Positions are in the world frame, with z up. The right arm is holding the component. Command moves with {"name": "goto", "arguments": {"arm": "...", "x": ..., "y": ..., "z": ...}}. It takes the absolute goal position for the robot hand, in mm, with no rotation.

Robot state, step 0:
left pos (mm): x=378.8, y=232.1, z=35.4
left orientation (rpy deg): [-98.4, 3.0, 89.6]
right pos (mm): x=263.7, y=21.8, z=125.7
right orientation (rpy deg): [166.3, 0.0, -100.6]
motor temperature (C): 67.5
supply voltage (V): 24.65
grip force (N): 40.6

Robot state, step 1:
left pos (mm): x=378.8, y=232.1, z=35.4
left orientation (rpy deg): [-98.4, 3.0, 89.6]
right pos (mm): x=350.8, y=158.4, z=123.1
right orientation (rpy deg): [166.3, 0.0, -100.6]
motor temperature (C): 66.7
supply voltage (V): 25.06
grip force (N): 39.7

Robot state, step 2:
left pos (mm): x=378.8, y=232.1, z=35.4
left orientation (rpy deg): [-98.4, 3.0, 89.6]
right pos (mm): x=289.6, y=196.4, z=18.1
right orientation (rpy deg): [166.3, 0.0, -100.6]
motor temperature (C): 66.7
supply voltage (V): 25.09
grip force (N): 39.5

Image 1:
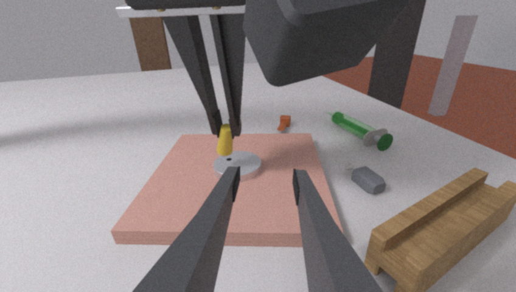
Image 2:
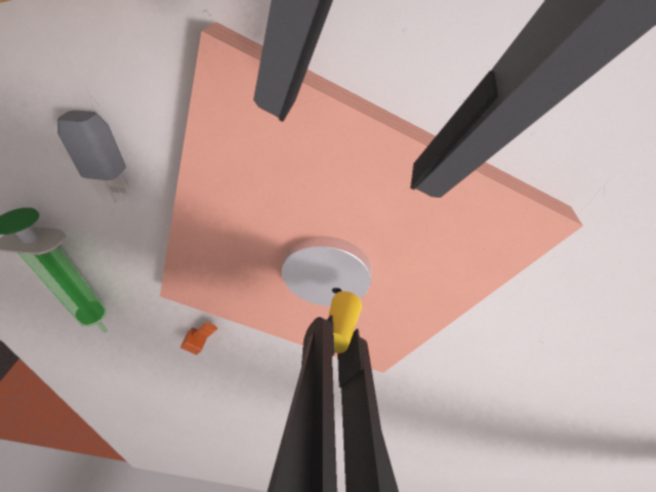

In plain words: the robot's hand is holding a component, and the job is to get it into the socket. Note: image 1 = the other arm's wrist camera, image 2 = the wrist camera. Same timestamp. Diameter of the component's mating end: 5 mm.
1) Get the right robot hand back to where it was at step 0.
{"name": "goto", "arguments": {"arm": "right", "x": 263.7, "y": 21.8, "z": 125.7}}
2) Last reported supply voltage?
25.09 V
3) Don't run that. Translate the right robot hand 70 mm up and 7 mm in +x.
{"name": "goto", "arguments": {"arm": "right", "x": 296.6, "y": 196.4, "z": 88.1}}
